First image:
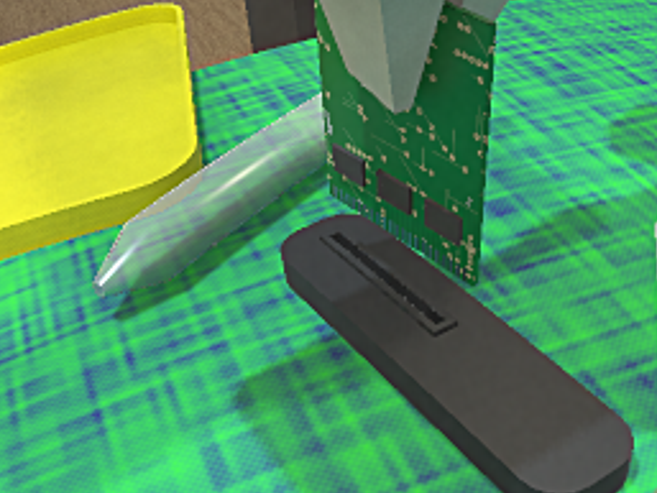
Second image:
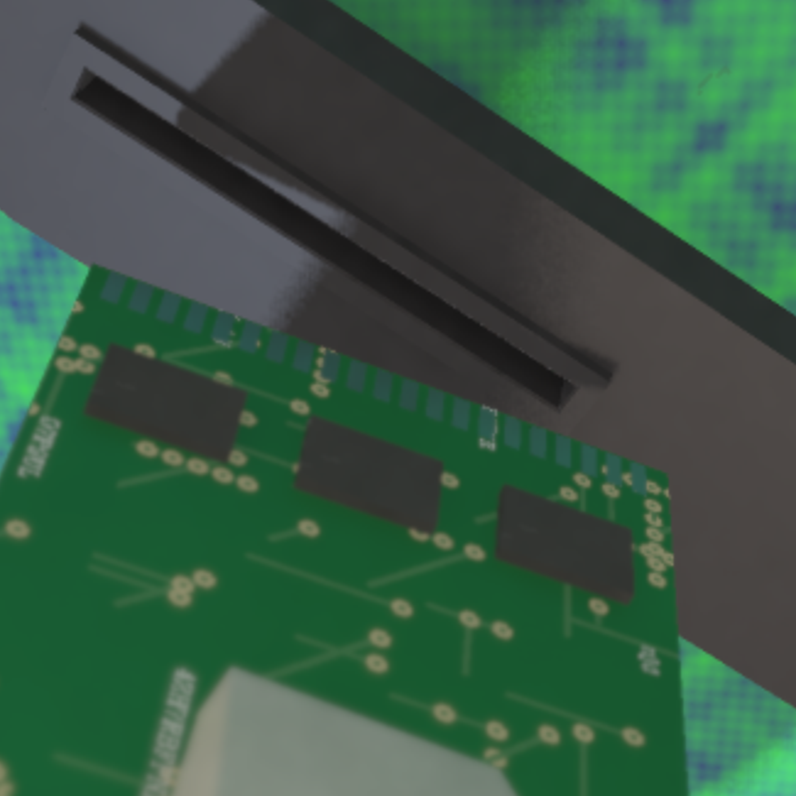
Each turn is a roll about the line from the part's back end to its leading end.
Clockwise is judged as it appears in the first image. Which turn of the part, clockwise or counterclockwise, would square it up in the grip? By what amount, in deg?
Clockwise, 10°
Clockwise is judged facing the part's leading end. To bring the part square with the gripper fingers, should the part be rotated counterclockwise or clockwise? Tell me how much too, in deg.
Counterclockwise, 10°
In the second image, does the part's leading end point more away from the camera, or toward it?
Away
